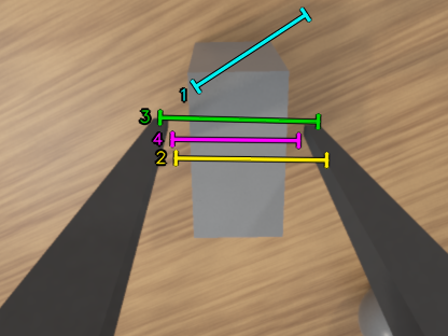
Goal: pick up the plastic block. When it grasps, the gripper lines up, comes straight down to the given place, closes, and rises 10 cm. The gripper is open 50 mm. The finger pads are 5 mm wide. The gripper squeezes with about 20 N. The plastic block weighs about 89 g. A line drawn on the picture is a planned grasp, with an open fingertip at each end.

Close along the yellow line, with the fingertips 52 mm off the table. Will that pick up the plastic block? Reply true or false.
false
